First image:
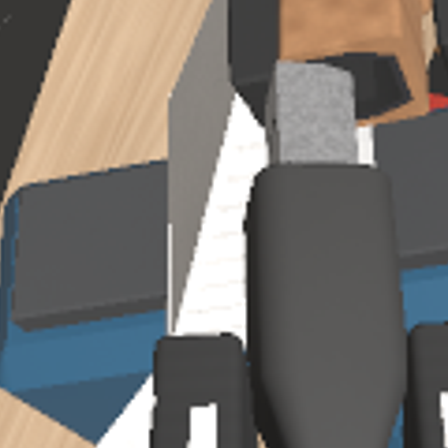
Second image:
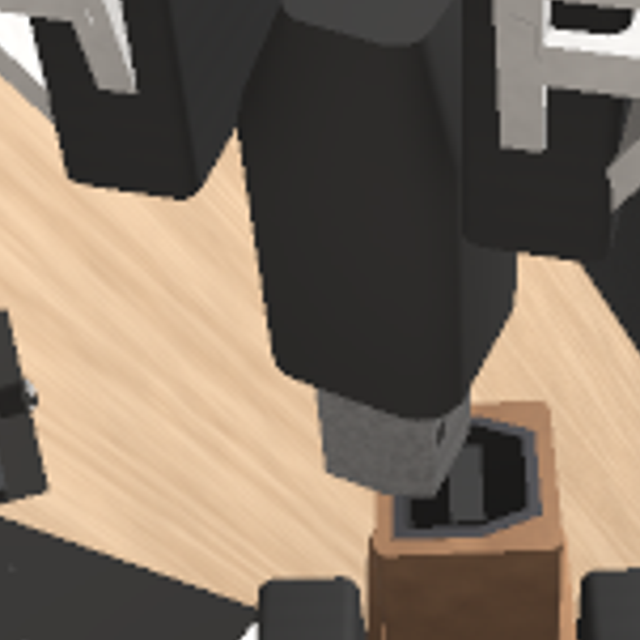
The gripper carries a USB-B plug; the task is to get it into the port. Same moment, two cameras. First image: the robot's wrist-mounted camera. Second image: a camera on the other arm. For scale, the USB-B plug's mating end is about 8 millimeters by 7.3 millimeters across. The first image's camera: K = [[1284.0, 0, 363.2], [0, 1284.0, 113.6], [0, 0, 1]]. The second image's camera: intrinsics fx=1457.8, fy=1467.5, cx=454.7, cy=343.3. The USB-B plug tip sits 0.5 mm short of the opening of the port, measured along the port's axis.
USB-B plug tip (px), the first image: (308, 85)
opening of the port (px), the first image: (356, 87)
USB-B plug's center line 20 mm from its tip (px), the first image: (320, 277)
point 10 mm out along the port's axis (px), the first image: (359, 172)
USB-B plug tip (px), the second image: (402, 447)
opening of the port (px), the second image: (465, 474)
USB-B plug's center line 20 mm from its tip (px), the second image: (390, 235)
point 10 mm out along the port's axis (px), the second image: (462, 367)
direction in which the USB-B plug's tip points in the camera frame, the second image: [0.00, 0.64, 0.76]
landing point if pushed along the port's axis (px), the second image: (402, 452)
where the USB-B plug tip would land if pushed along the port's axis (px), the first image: (308, 81)

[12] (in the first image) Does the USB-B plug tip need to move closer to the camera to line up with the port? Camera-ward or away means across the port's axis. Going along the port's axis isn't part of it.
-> no

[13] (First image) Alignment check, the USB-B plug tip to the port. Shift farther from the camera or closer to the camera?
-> farther

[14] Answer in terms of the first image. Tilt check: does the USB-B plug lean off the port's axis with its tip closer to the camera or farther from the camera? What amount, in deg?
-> 5° closer

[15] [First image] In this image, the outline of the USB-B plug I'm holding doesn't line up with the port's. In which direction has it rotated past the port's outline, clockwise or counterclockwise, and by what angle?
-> Clockwise, 26°.

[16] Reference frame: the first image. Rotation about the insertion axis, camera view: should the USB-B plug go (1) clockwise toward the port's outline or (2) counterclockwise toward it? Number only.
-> 2

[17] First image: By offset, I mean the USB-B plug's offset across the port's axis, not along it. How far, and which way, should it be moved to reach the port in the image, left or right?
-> 4.6 mm right

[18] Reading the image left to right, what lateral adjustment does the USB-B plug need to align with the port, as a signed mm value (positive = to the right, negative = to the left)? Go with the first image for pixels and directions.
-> +4.6 mm

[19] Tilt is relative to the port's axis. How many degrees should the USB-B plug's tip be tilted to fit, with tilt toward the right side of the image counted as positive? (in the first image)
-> 2°

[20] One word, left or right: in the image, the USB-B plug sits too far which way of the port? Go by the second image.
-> left

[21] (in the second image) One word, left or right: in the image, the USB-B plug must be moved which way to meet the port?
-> right
